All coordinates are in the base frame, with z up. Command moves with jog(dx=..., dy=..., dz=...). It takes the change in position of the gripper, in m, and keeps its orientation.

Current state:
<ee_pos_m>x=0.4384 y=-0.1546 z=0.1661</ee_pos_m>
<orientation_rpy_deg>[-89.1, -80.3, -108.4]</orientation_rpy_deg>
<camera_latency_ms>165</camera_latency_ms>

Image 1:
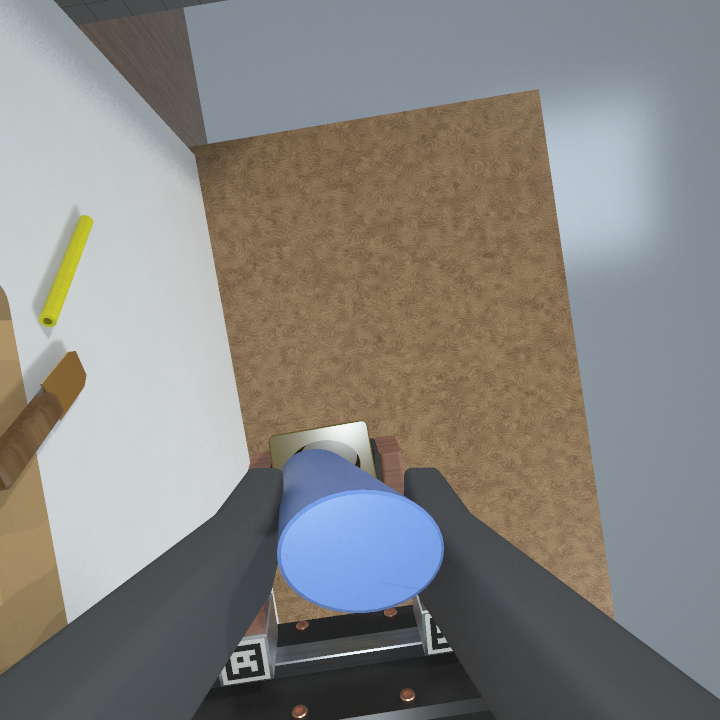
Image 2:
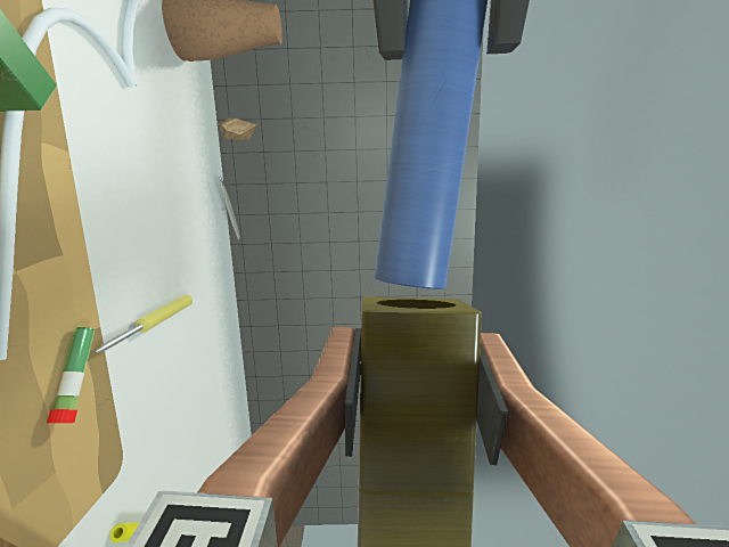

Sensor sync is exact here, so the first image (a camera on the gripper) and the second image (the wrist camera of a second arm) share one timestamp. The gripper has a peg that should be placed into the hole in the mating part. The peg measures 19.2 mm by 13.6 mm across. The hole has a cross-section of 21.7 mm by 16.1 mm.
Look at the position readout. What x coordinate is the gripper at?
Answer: 0.4384 m

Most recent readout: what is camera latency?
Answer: 165 ms
